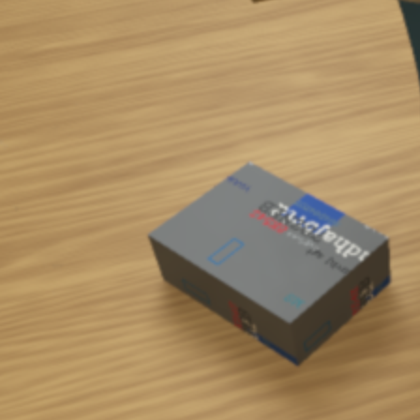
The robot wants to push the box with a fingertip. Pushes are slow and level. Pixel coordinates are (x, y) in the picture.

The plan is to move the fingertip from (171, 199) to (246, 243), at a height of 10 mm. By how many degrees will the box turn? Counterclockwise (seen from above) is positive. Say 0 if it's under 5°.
0

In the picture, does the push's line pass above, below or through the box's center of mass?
Through it

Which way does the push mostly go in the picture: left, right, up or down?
right
